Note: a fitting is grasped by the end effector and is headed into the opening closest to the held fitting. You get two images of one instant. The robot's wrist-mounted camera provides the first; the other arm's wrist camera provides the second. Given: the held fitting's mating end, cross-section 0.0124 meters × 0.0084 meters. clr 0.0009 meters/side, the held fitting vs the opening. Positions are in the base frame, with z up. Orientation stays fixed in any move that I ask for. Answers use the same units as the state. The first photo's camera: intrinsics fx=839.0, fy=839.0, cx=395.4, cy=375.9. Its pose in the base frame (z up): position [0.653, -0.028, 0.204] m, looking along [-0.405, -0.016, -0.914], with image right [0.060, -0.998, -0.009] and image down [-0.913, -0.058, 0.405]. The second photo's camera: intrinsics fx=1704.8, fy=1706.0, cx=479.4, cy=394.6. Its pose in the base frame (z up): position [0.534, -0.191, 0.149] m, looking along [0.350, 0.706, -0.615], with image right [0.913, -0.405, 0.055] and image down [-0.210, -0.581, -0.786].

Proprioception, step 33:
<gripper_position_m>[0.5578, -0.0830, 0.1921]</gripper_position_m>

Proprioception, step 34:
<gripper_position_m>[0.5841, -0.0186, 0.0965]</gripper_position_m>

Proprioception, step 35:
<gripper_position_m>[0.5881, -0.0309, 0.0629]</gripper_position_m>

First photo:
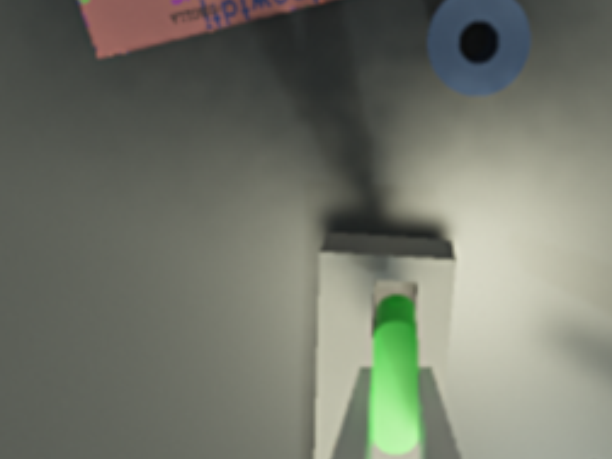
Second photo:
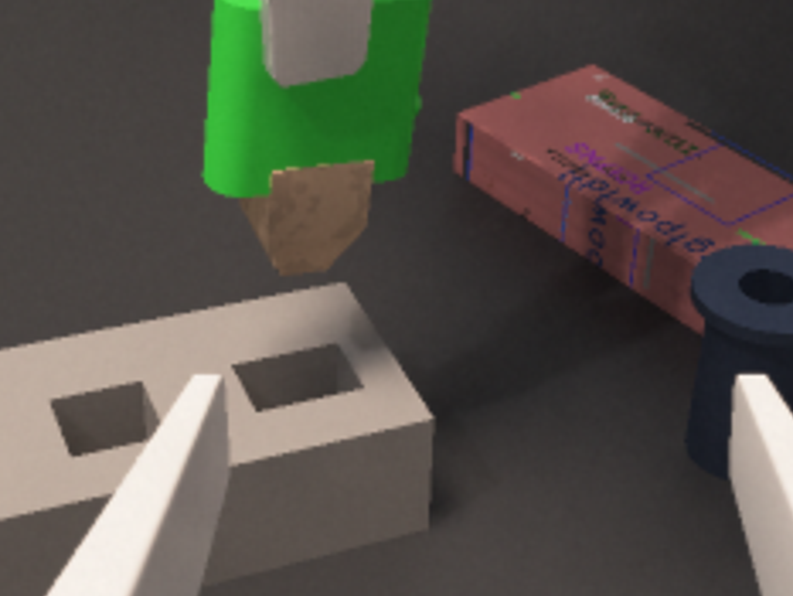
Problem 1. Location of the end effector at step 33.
[0.5578, -0.0830, 0.1921]
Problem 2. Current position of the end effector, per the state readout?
[0.5881, -0.0309, 0.0629]
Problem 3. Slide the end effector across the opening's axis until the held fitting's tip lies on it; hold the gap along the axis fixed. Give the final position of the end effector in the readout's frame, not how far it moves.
[0.5881, -0.0303, 0.0629]
